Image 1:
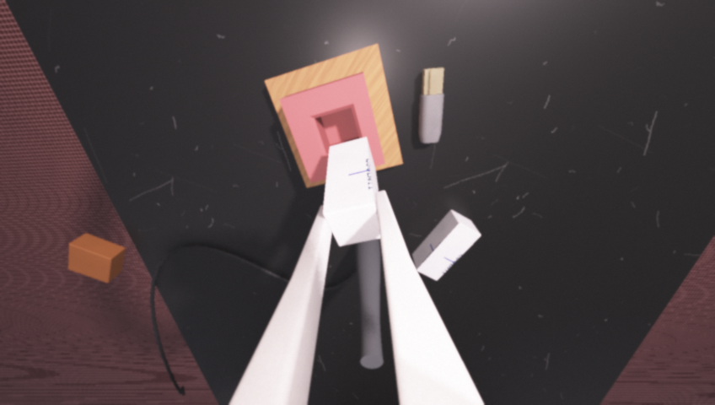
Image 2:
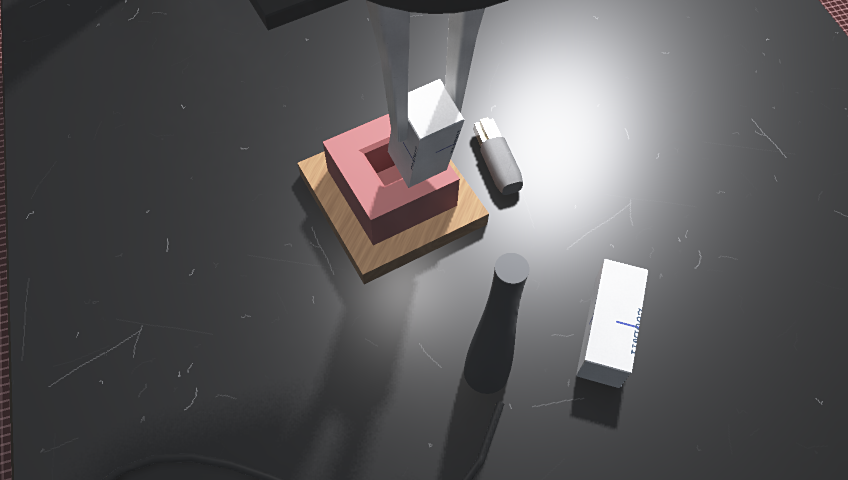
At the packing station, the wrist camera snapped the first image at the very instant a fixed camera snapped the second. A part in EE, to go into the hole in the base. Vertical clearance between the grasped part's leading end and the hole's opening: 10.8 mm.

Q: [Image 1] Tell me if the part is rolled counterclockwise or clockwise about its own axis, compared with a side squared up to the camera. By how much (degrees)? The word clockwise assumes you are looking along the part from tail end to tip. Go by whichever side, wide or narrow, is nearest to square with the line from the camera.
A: 14 deg counterclockwise

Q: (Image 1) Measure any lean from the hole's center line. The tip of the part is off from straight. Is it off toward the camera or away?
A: toward

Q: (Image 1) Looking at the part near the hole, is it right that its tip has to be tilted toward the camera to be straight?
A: No

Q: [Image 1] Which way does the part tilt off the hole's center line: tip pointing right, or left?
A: left

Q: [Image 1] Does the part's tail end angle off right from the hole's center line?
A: yes

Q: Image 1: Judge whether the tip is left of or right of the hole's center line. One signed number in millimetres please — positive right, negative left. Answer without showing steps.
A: 11

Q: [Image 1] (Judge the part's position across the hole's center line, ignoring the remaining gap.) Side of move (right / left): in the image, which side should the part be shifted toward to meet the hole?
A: Left

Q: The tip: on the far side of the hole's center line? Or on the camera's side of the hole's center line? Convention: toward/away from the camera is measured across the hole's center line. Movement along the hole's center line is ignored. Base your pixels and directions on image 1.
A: far side

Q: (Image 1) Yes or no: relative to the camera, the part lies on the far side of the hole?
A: Yes
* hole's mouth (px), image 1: [338, 132]
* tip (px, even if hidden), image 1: [353, 157]
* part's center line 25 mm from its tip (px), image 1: [353, 183]
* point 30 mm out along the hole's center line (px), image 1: [333, 146]
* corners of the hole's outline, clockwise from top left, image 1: [313, 118], [351, 107], [361, 145], [326, 155]
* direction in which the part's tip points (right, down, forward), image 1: [-0.01, -0.66, 0.75]
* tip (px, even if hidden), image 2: [417, 161]
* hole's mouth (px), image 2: [393, 158]
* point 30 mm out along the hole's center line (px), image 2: [392, 120]
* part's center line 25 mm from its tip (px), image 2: [422, 139]
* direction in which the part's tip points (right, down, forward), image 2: [-0.10, 0.29, 0.95]
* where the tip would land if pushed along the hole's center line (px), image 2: [417, 173]
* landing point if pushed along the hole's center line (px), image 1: [353, 151]

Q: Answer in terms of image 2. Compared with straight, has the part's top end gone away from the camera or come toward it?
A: Toward

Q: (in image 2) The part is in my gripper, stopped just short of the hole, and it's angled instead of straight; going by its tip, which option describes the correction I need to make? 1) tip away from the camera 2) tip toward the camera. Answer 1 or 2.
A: 2
